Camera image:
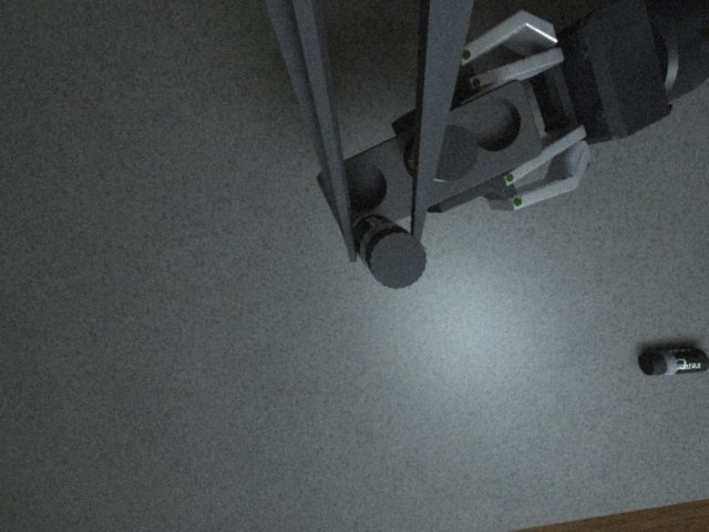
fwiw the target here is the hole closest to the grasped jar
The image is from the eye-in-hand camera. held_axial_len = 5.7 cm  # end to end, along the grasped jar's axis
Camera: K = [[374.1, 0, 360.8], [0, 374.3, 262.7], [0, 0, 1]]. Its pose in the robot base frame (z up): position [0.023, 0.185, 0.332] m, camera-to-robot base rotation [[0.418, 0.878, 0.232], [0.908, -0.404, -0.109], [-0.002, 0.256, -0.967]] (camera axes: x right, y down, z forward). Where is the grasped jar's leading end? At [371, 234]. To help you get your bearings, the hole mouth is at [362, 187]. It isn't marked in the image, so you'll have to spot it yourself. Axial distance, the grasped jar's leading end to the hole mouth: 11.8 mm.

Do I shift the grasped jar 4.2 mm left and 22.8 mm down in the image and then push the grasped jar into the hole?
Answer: Not yet. That move goes the wrong way. Swing the grasped jar's tail end 7° left, pivoting on its leading end. Move the grasped jar 4.2 mm left and 22.8 mm up in the image. Then slide it straight in.
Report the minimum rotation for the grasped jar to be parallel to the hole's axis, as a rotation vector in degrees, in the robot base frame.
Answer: [7, -3, 0]
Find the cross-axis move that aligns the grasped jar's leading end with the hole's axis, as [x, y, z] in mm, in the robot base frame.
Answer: [-22.5, 5.7, -0.2]
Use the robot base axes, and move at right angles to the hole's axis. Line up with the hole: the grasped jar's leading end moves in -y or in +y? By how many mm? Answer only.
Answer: 5.7 mm +y
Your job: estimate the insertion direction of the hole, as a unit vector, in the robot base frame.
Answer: [0.00, -0.02, -1.00]
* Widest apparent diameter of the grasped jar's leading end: 36 px
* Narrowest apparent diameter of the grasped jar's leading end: 35 px
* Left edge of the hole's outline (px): [338, 187]
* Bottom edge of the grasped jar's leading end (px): [371, 252]
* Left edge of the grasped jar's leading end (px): [353, 235]
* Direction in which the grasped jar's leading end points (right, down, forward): [-0.15, -0.24, 0.96]
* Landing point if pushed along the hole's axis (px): [370, 231]
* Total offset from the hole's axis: 23.2 mm
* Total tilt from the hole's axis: 7°
